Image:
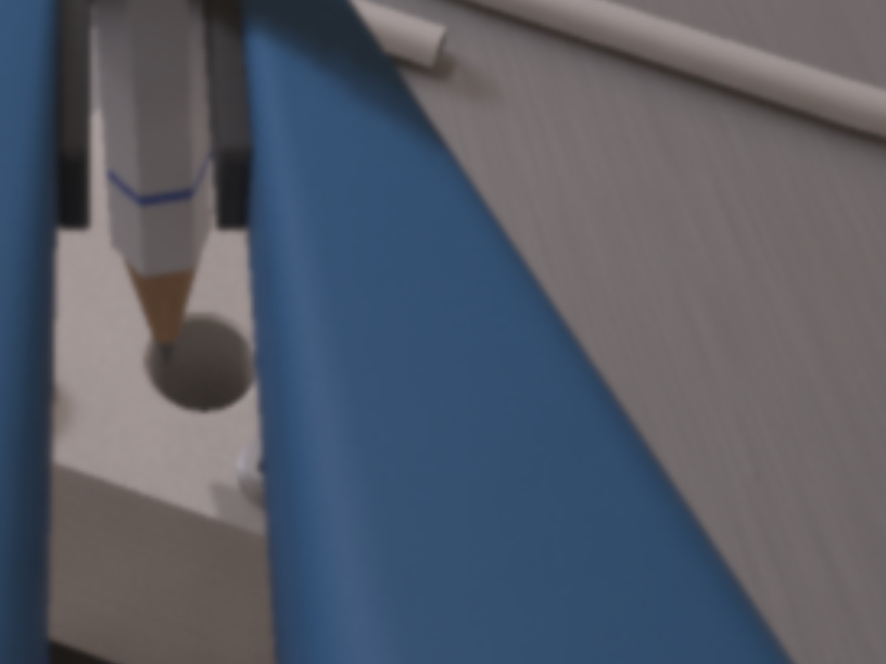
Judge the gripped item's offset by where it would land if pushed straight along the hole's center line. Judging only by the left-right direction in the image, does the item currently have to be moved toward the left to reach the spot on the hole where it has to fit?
No

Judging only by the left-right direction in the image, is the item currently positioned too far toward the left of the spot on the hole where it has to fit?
Yes

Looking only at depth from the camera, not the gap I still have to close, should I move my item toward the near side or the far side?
Toward the far side.

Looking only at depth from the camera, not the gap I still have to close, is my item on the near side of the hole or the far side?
It's on the near side.

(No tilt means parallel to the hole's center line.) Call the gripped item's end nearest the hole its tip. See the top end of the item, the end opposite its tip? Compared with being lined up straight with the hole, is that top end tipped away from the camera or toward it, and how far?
Away from the camera, 3 degrees.

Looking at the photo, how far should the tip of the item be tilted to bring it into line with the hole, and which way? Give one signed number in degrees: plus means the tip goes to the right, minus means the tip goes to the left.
-3°

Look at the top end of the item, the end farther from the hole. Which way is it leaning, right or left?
Left
